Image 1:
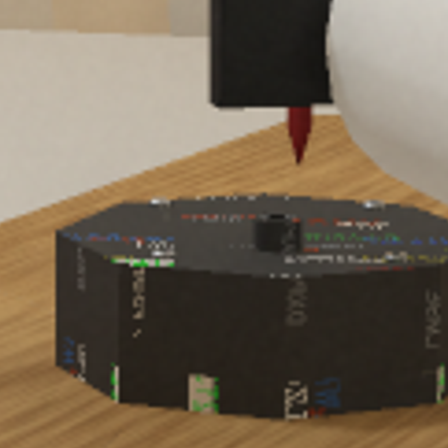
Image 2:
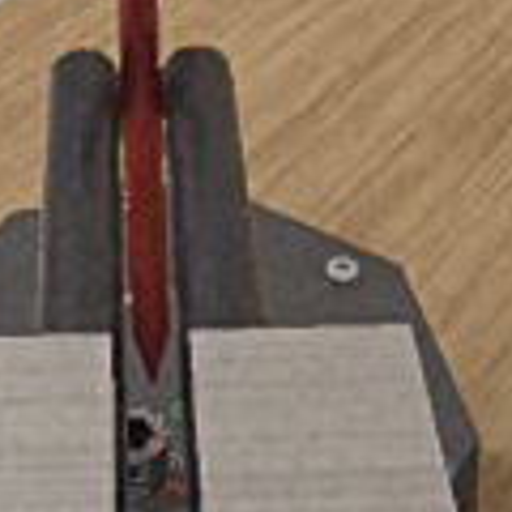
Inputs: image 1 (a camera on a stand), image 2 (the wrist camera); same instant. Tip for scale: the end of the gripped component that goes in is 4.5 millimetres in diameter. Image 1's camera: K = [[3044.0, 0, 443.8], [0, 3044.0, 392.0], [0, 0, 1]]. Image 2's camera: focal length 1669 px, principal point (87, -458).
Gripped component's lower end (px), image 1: (299, 163)
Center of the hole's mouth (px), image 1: (277, 217)
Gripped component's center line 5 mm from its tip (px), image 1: (299, 135)
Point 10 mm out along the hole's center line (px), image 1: (278, 161)
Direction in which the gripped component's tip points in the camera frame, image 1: [-0.03, 0.97, 0.24]
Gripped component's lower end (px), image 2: (152, 381)
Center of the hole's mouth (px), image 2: (131, 433)
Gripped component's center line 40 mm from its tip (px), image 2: (140, 72)
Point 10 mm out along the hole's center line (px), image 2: (128, 362)
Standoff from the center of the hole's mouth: 10.0 mm
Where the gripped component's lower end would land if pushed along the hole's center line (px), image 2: (155, 453)
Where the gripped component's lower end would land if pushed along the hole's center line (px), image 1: (298, 220)
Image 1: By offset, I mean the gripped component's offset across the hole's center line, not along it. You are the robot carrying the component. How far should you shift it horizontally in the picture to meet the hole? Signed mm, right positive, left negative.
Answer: -3.6 mm
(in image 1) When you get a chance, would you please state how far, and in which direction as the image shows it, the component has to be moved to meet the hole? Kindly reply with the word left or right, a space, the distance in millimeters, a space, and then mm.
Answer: left 3.6 mm
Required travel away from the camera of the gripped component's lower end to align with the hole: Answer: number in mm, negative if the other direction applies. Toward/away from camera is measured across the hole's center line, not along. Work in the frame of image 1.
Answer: +2.1
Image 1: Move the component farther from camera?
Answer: Yes
